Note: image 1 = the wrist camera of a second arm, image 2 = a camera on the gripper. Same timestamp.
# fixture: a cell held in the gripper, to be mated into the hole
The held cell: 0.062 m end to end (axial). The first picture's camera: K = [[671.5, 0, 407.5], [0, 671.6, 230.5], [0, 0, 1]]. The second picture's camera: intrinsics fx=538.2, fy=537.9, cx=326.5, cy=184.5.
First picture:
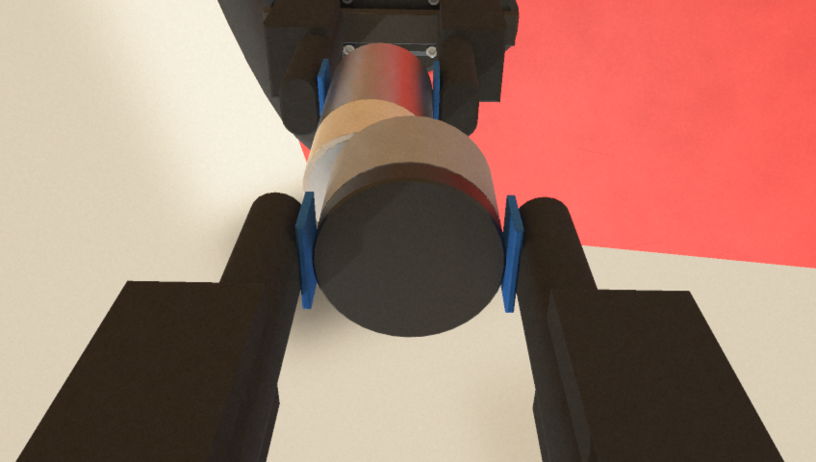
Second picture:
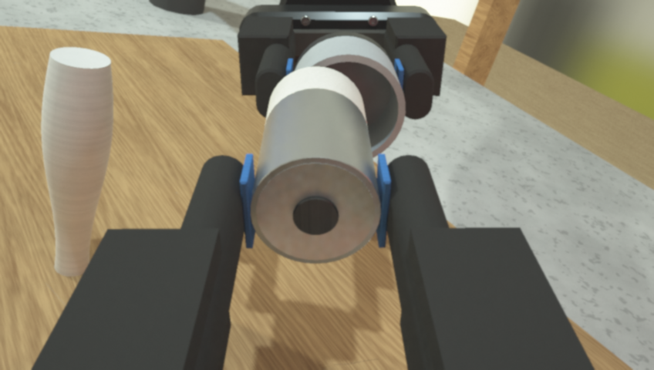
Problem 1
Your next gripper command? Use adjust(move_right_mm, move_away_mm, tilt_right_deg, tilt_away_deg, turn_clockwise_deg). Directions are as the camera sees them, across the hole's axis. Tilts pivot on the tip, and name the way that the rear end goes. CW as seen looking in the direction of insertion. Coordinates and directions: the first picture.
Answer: adjust(10.6, -1.2, 0, 3, 0)
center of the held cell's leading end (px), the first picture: (368, 191)
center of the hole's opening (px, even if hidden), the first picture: (410, 192)
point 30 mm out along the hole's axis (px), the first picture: (412, 141)
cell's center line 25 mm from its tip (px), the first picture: (374, 144)
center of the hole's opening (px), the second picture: (346, 112)
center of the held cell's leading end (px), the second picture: (316, 111)
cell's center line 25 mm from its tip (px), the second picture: (316, 146)
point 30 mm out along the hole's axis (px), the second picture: (350, 149)
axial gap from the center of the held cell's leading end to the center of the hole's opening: 1 mm
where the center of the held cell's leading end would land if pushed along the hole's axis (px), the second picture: (316, 110)
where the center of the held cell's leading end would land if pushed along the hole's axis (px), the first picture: (367, 193)
